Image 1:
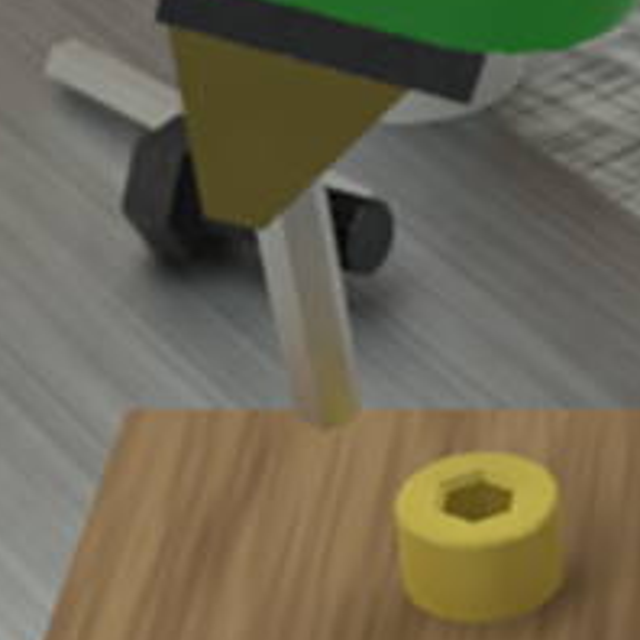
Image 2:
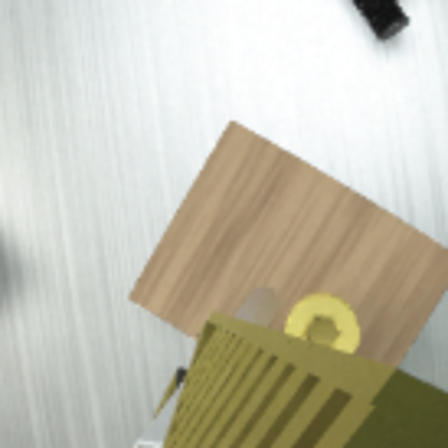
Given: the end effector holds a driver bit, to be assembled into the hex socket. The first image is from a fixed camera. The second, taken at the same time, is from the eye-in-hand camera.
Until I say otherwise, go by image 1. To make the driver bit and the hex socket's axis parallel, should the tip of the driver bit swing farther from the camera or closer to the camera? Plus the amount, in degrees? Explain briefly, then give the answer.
If it were straight, the driver bit would be seen about 57° from end-on
It's seen about 42° from end-on
Its tail end leans 57 - 42 = 15° closer to the camera, so its tip points farther from the camera
So: 15 degrees closer

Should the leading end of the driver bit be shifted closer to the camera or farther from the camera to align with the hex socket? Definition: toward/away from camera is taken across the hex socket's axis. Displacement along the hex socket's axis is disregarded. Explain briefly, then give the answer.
Tip at (329, 408), hex socket at (477, 495)
Gap along the axis ≈ 8.3 mm
Pushed straight in, it lands at (339, 491)
Its miss has a component of 17.8 px farther from the camera
Scale that way ≈ 6.77 px/mm
Offset = 17.8 / 6.77 = 2.6 mm
So: Closer

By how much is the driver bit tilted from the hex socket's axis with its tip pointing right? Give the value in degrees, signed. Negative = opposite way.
3

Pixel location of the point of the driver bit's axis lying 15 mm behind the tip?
(304, 281)

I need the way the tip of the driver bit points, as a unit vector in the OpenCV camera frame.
[0.01, 0.66, 0.75]

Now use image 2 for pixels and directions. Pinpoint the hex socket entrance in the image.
(322, 333)

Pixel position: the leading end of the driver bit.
(264, 301)

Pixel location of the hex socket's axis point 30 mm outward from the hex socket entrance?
(321, 362)

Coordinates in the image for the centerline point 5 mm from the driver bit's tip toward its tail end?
(258, 310)

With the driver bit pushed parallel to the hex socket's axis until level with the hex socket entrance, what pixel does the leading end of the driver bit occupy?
(268, 297)

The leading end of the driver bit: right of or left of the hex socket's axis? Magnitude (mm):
9.8 mm left

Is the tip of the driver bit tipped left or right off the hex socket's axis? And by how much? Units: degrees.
8 degrees right

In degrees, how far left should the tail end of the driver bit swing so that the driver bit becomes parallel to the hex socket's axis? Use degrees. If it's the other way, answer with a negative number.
-8
